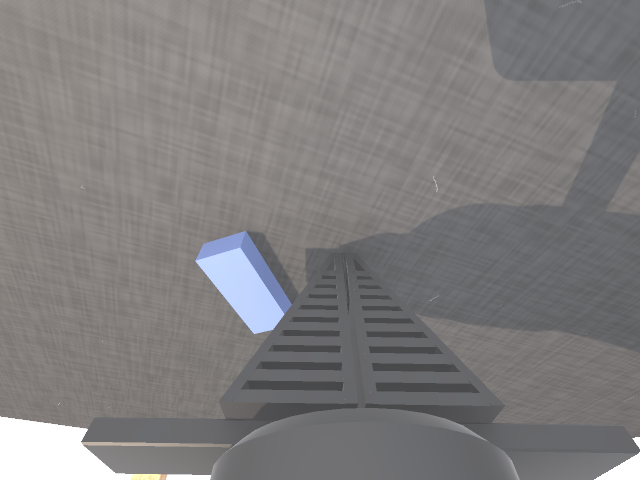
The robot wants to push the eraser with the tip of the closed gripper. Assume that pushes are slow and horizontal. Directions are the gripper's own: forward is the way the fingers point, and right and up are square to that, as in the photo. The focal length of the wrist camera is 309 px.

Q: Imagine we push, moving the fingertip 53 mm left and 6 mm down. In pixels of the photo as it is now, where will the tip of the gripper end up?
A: [222, 272]

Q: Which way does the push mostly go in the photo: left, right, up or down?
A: left

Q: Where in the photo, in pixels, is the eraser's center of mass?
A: [250, 286]

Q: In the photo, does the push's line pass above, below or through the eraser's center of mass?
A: Above it

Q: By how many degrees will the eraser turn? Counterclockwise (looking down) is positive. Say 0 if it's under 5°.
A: 46
